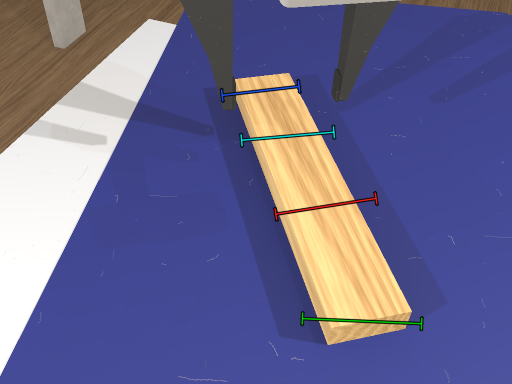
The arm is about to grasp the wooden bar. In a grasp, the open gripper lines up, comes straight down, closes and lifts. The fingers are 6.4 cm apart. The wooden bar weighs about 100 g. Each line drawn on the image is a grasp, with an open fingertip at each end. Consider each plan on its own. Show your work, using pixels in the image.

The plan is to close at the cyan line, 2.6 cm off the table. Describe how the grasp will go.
Open fingertips: [241, 140] and [333, 132]
Way in: clear.
Between the pads: nothing. They close 0.9 cm short of it.
Answer: The fingers miss it, and close on air.

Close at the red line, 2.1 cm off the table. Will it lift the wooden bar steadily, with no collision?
Open fingertips: [275, 214] and [376, 198]
Way in: clear.
Between the pads: nothing. They close 0.5 cm short of it.
Answer: No
